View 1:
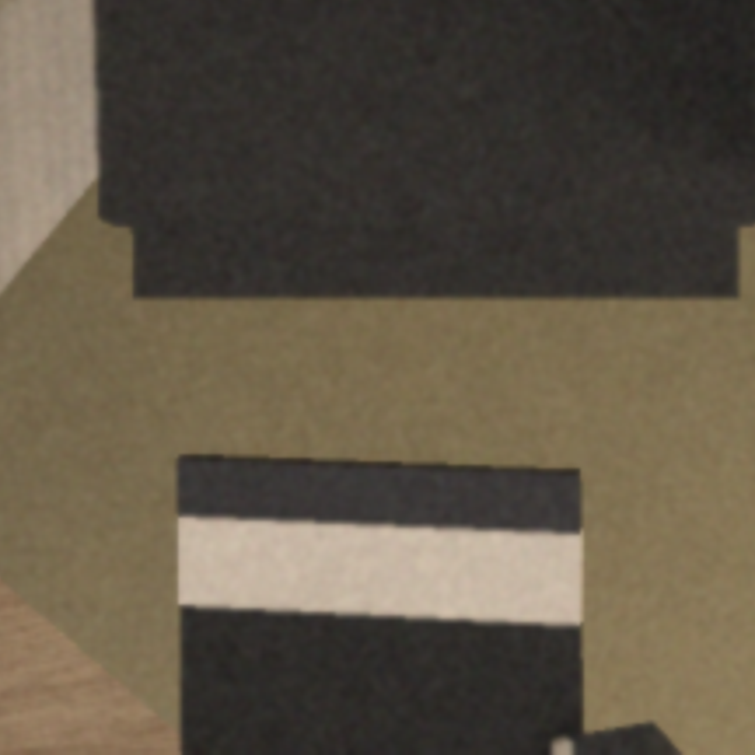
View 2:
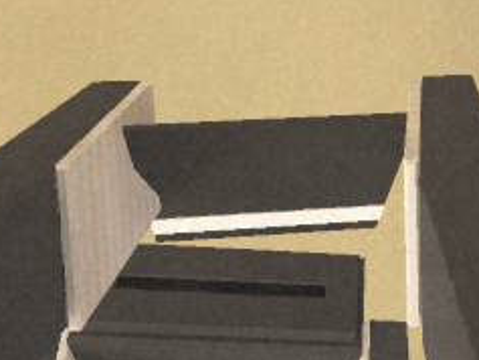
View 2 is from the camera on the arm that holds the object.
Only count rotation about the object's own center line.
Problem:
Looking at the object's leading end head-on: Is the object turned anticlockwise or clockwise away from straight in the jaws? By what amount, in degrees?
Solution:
6 degrees clockwise
